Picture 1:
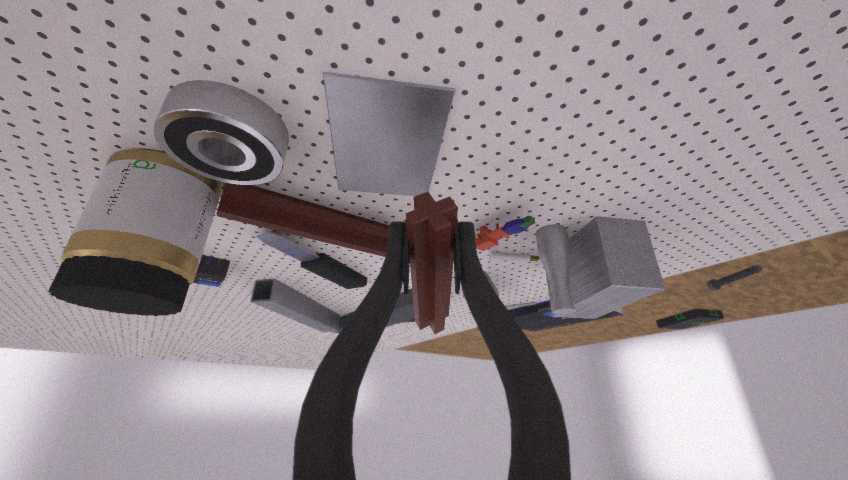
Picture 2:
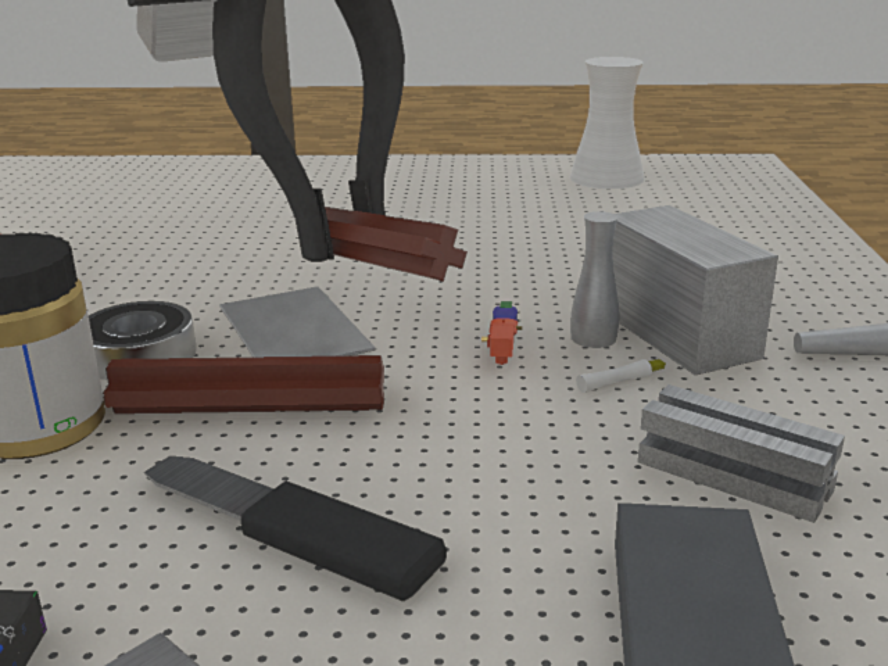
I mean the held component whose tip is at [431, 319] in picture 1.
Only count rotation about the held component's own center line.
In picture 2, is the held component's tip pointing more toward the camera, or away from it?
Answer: toward
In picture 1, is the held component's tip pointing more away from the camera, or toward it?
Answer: away
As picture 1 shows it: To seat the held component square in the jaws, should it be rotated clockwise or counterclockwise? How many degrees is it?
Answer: clockwise, 27°
